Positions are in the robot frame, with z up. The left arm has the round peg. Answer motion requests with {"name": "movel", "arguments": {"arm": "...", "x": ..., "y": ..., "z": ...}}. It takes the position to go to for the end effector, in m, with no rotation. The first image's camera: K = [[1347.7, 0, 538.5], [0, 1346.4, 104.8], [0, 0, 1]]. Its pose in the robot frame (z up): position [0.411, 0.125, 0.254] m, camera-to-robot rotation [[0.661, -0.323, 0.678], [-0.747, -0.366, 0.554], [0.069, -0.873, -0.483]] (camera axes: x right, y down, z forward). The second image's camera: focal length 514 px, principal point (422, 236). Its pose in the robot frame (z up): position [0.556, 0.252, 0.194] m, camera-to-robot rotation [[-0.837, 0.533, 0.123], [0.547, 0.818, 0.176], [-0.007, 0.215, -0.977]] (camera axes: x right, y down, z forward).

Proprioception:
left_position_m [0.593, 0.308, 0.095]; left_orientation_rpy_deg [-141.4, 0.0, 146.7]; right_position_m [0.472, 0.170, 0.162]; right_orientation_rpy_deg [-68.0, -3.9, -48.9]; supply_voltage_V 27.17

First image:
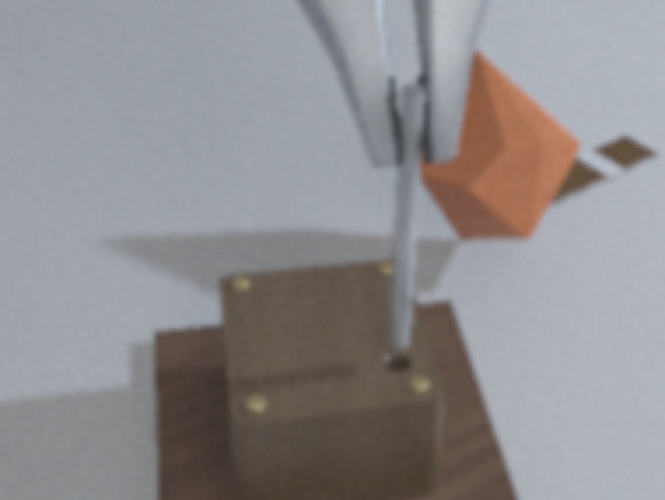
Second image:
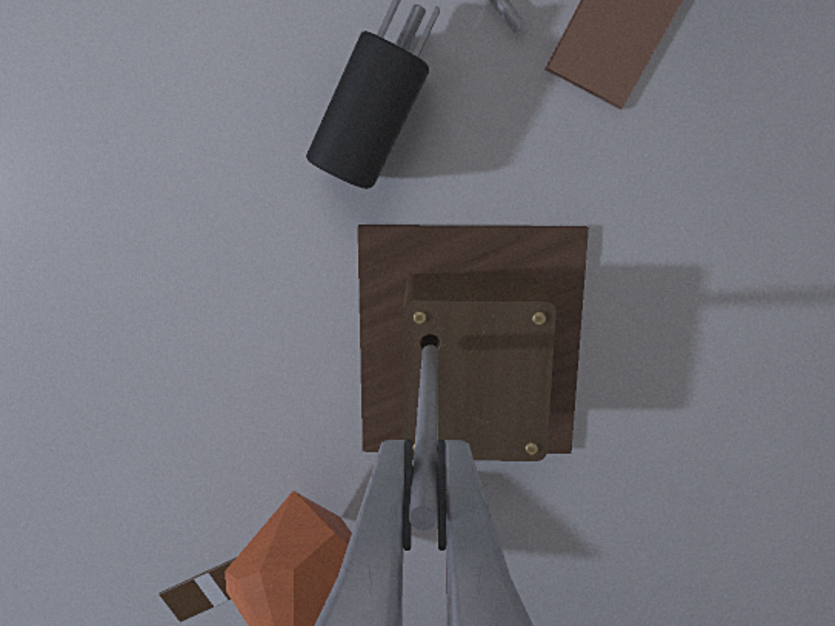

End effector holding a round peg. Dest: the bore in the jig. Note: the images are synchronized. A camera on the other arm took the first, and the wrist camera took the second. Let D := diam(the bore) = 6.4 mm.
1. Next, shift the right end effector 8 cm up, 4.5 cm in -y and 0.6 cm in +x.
{"name": "movel", "arguments": {"arm": "right", "x": 0.478, "y": 0.125, "z": 0.242}}
